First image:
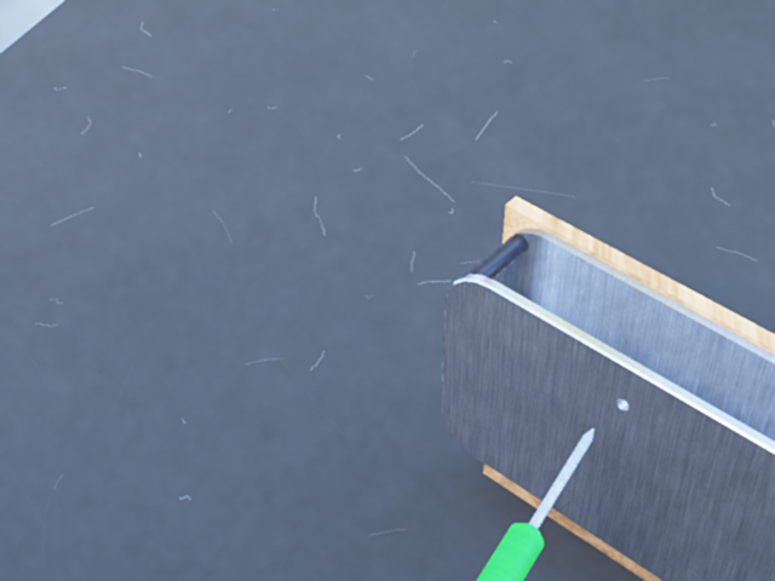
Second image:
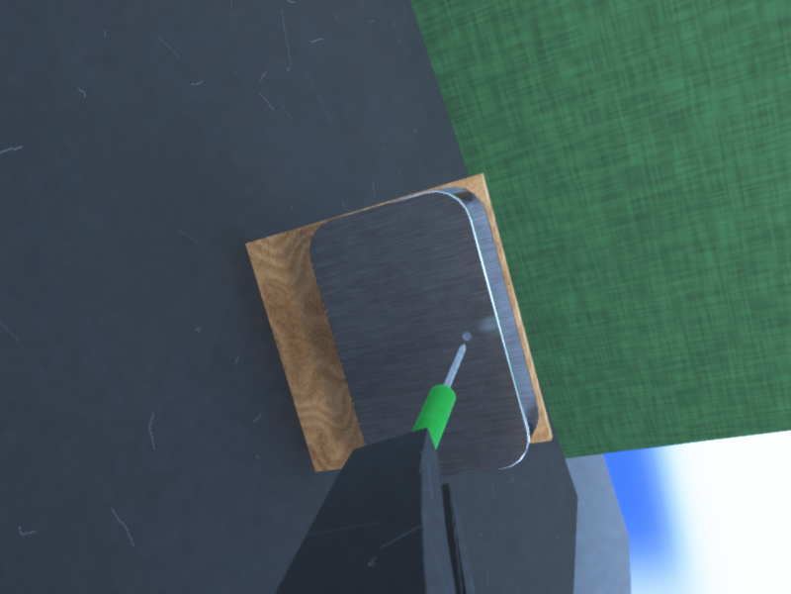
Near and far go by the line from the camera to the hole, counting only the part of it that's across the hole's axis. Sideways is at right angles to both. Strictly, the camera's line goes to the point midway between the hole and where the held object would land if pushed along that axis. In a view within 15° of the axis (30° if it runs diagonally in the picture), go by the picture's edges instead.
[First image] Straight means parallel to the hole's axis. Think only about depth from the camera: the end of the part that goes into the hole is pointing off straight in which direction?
Away from the camera
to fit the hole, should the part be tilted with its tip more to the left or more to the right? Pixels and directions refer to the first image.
right
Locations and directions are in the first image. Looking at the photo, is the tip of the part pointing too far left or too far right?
It's pointing too far left.
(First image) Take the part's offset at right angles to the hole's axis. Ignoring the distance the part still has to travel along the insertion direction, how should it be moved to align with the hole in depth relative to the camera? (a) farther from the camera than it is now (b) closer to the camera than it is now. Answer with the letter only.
a
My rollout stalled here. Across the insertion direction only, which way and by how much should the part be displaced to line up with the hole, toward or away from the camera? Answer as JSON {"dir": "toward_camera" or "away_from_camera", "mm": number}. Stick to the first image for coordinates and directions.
{"dir": "away_from_camera", "mm": 2.0}
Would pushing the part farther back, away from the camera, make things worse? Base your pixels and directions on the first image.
No
